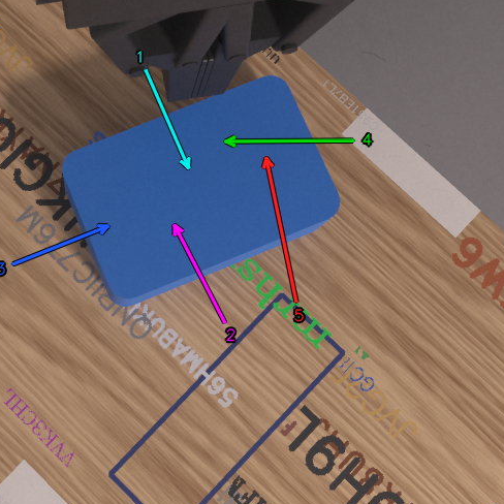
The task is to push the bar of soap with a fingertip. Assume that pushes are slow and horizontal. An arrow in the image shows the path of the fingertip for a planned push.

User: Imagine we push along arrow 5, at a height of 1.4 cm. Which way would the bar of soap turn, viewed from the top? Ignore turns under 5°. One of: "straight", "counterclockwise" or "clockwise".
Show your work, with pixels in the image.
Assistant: The push goes from (296, 301) to (266, 158).
In the image, it goes mostly up.
The center of mass is at (196, 192).
The push's line passes right of the center of mass.
Pushing up, right of the center of mass, turns it counterclockwise.
Answer: counterclockwise
